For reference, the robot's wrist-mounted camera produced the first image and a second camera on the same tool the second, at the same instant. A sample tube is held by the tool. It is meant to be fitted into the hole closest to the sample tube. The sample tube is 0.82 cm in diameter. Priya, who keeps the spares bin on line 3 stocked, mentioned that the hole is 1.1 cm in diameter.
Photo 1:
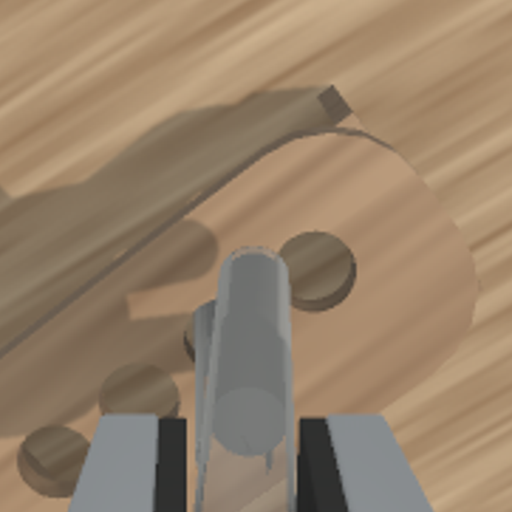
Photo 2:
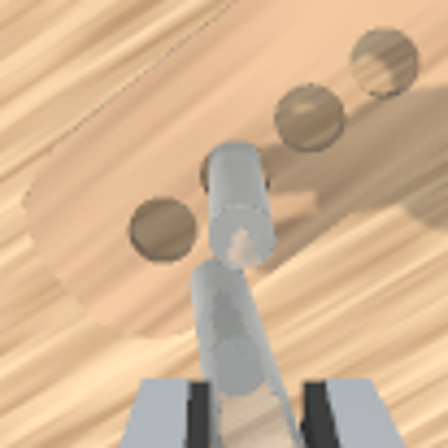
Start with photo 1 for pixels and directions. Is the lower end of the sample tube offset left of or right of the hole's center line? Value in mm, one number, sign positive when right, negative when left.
-7.4
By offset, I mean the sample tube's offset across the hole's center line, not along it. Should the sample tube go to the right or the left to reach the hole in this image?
The right
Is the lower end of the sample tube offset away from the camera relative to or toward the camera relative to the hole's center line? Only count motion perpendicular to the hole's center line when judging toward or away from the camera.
toward
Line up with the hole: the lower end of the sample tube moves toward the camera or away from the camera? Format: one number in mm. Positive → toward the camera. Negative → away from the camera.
-6.0
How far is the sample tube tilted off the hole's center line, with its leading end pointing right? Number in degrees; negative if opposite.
4
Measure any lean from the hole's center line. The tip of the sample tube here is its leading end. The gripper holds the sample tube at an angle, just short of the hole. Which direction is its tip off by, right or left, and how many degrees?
Right, 4 degrees
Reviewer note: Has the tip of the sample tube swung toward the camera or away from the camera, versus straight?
The tip has swung 3° toward the camera.
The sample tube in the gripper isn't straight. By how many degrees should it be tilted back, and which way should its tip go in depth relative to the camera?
3°, tip away from the camera
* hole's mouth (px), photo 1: (314, 272)
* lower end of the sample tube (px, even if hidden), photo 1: (253, 276)
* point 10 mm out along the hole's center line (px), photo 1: (321, 294)
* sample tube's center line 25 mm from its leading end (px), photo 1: (251, 361)
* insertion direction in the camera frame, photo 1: [0.02, -0.37, 0.93]
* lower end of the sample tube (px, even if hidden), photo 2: (217, 283)
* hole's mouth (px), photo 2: (163, 230)
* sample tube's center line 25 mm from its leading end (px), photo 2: (229, 332)
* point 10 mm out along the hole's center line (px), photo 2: (160, 247)
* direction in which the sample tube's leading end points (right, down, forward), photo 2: [-0.04, -0.32, 0.95]
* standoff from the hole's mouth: 15.5 mm
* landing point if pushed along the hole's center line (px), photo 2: (217, 254)
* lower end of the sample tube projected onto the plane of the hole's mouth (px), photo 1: (248, 242)
